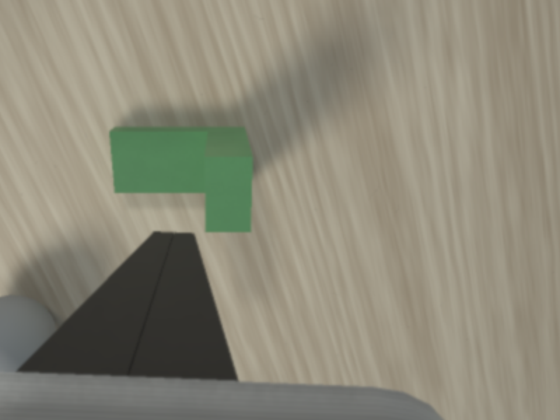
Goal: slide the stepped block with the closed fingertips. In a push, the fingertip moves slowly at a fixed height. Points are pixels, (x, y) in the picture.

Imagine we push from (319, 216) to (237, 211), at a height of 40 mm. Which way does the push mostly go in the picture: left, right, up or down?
left

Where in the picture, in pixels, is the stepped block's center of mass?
(203, 168)

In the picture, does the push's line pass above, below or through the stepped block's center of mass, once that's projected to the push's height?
Below it

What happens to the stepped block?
It slides, and turns clockwise by about 10° (seen from above).
